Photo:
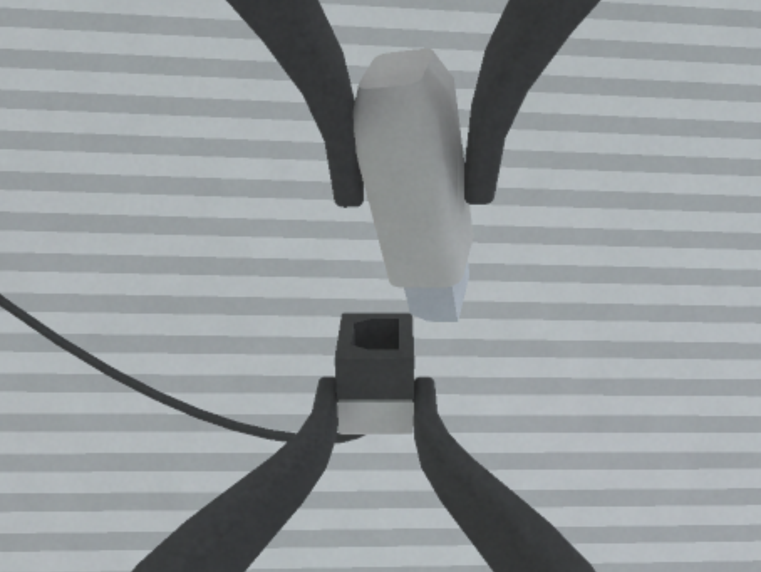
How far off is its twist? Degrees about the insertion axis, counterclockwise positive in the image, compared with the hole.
-15
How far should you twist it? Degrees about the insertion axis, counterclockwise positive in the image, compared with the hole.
+15
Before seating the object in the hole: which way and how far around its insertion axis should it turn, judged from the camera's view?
counterclockwise 15°
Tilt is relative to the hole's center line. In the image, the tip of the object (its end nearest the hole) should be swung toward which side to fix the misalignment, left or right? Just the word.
left
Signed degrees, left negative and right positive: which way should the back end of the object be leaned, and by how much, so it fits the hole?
+11°
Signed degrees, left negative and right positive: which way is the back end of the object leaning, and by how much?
-11°
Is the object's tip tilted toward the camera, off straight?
No.
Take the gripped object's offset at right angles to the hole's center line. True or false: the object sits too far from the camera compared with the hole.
False
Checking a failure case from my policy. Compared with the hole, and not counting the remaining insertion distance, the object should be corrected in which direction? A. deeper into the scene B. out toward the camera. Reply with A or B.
A
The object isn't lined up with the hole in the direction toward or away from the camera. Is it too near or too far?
Too near
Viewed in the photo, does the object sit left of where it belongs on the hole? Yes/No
No
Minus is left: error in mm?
15.6 mm
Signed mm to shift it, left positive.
15.6 mm
